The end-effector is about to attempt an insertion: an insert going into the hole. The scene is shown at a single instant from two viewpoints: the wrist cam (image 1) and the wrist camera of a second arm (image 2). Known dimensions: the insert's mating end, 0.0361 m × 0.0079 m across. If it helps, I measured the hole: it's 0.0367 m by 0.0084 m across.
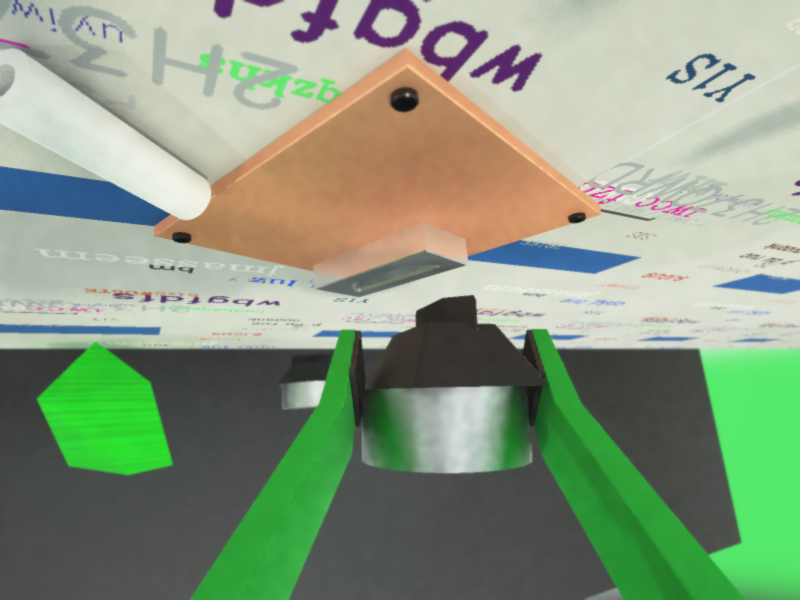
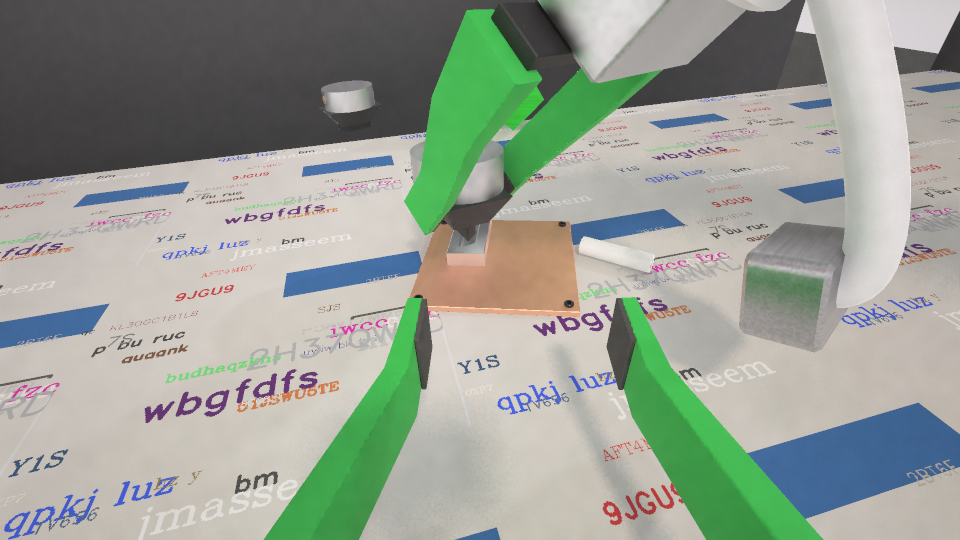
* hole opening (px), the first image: (387, 277)
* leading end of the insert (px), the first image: (439, 305)
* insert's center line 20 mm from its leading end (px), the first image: (441, 369)
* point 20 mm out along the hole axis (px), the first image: (391, 336)
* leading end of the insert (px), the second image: (461, 227)
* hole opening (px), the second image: (470, 231)
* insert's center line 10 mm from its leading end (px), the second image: (460, 211)
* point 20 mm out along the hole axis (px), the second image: (468, 202)
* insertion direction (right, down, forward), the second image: [0.04, 0.82, 0.58]
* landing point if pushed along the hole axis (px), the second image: (462, 246)
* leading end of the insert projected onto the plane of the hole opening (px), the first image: (435, 265)
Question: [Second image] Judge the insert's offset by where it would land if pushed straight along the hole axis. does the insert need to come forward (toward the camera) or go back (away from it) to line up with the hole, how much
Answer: back, 17.8 mm
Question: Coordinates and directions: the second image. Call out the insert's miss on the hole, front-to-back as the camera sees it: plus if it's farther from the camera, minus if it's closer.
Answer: -17.8 mm
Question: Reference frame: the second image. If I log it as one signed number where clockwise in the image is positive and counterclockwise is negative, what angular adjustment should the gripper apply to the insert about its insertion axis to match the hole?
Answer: 32°
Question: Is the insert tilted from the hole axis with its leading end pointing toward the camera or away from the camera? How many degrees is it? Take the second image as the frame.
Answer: 4° toward
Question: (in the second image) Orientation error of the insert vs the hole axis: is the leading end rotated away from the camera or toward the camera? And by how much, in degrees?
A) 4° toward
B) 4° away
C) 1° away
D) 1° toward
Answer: A
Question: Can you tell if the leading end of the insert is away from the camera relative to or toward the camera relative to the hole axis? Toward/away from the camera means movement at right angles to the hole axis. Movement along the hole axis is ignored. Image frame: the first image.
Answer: toward
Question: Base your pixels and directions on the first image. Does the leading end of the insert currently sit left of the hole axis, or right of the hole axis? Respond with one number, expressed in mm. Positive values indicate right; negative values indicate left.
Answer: 16.0
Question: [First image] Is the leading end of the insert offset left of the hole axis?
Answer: no
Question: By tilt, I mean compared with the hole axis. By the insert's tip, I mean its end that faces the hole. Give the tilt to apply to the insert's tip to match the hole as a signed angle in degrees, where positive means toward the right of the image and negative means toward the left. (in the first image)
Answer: -3°
